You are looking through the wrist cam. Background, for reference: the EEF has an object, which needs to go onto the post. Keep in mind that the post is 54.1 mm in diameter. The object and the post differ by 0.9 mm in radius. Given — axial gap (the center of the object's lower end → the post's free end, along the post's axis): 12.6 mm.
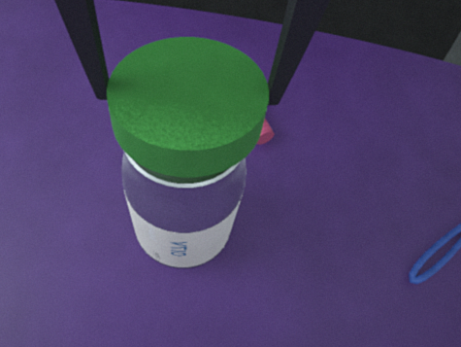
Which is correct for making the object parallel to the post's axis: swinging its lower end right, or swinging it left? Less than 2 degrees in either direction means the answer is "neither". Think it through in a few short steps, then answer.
Lower end at (187, 114)
10 mm back along its center line: (187, 96)
If it were straight, that would be at (187, 98)
The difference has a component of 0.2 px left
At about 2.69 px/mm, that's 0.2 / 2.69 = 0.1 mm
Its upper end leans asin(0.1 / 10) = 1° that way, so its lower end points right
Answer: neither
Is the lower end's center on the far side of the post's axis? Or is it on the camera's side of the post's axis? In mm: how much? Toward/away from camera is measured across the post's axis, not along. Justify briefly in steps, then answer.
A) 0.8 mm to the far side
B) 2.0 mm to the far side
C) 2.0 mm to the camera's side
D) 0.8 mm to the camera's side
Lower end at (187, 114), post at (185, 128)
Gap along the axis ≈ 12.6 mm
Pushed straight on, it lands at (186, 132)
Its miss has a component of 3.9 px towards the camera
Scale that way ≈ 1.97 px/mm
Offset = 3.9 / 1.97 = 2.0 mm
Answer: C
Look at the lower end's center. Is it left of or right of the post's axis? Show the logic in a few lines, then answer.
Lower end at (187, 114), post at (185, 128)
Gap along the axis ≈ 12.6 mm
Pushed straight on, it lands at (186, 132)
Its miss has a component of 2.0 px right
Scale that way ≈ 2.4 px/mm
Offset = 2.0 / 2.4 = 0.8 mm
Answer: Right
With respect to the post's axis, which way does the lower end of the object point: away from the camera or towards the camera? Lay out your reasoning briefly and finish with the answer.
Lower end at (187, 114)
10 mm back along its center line: (187, 96)
If it were straight, that would be at (187, 98)
The difference has a component of 2.0 px away from the camera
At about 2.08 px/mm, that's 2.0 / 2.08 = 1.0 mm
Its upper end leans asin(1.0 / 10) = 6° that way, so its lower end points towards the camera
Answer: Towards
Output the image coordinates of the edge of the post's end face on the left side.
(123, 126)
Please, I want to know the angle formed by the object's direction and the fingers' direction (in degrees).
8 degrees
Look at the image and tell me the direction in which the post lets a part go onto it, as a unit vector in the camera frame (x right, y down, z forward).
[-0.01, 0.59, 0.81]
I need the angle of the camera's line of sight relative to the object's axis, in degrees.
43 degrees
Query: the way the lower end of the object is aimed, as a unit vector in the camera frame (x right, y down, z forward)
[0.00, 0.66, 0.75]
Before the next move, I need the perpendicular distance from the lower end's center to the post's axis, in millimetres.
2.2 mm
